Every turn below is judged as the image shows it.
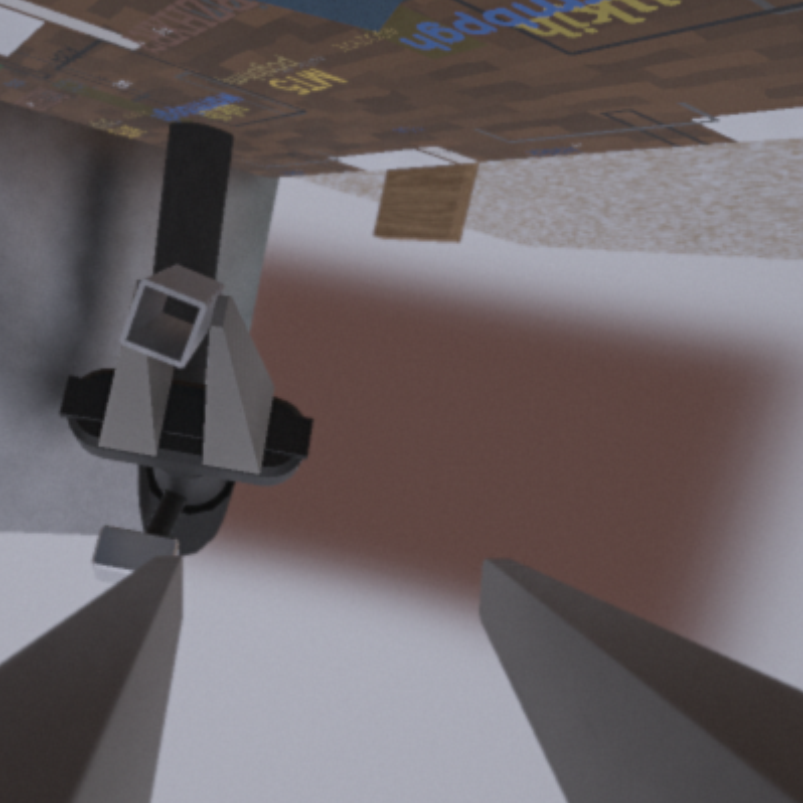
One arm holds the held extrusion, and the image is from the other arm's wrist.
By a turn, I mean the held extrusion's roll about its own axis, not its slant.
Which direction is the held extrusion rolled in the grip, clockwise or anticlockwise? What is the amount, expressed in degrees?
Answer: 12° clockwise

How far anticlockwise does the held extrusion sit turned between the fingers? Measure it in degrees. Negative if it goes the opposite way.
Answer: -12
